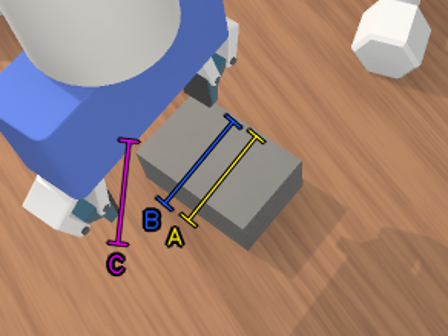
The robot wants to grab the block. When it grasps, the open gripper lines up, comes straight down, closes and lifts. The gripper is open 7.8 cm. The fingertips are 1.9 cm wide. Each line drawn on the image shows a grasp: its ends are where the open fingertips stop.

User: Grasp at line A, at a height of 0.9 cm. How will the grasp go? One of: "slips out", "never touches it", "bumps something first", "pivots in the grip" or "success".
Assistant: success
